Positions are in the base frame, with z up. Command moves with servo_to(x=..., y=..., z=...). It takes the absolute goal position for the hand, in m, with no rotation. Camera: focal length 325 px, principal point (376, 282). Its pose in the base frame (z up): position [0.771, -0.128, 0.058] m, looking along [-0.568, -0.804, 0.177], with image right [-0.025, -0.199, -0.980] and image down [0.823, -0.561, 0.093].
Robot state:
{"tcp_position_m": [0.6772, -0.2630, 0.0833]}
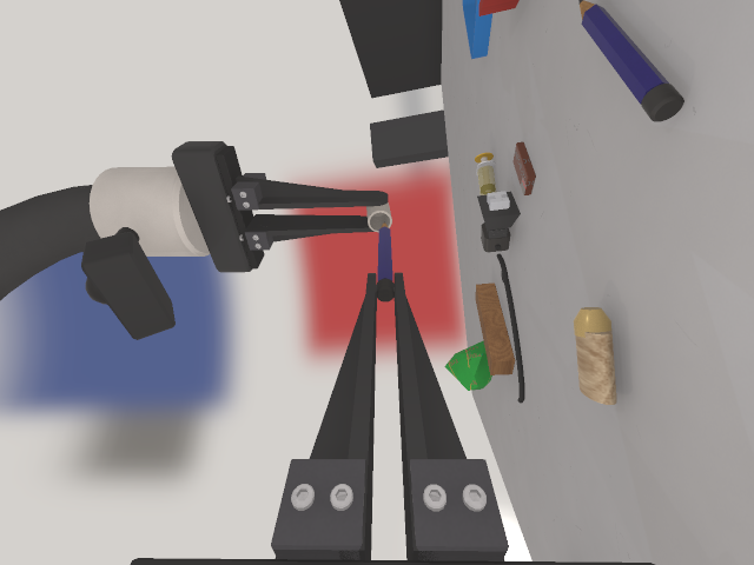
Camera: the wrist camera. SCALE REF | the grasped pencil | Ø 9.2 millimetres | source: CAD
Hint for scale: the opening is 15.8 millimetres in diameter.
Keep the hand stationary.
servo_to(x=0.6772, y=-0.2630, z=0.0833)
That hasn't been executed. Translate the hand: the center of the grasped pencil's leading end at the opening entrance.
servo_to(x=0.6687, y=-0.2704, z=0.0883)
